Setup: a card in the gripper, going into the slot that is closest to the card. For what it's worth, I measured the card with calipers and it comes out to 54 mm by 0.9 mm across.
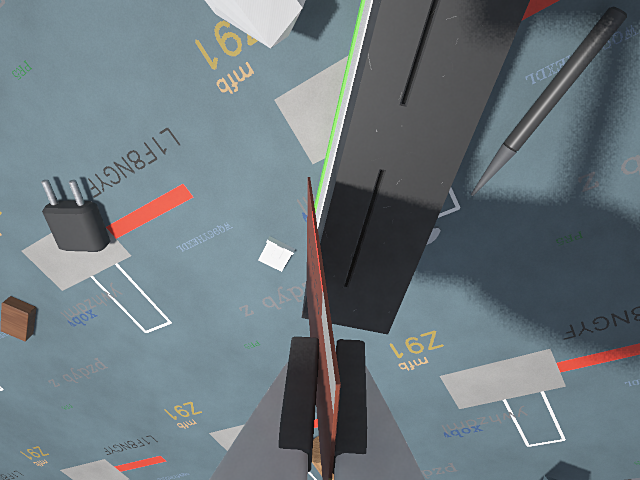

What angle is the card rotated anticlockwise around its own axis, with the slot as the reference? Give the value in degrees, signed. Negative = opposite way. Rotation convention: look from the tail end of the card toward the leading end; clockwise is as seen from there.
10.3

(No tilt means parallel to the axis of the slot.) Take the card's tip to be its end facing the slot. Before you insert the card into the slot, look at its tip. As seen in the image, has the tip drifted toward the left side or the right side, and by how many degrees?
The left side, 8.1 degrees

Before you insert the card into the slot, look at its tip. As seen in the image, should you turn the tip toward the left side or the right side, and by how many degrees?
The right side, 8.1 degrees

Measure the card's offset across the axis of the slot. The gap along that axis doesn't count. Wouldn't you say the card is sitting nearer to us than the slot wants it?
No

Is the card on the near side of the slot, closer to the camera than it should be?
No

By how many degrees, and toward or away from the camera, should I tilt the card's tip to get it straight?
1.6 degrees, away from the camera.

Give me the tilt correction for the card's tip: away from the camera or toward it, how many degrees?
Away from the camera, 1.6°

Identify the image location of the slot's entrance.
[362, 234]

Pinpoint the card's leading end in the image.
[308, 239]

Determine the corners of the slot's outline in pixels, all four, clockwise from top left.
[379, 173], [383, 173], [347, 286], [344, 285]

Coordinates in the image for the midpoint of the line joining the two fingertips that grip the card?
[327, 350]

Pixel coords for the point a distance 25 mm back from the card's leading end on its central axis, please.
[312, 281]

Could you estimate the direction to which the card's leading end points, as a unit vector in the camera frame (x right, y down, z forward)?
[-0.08, -0.57, 0.82]

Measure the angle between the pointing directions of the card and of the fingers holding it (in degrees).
9.5

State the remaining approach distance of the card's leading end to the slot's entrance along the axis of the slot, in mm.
1.2 mm

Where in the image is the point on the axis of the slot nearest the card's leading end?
[362, 236]

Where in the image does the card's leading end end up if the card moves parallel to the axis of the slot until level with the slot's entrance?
[308, 238]
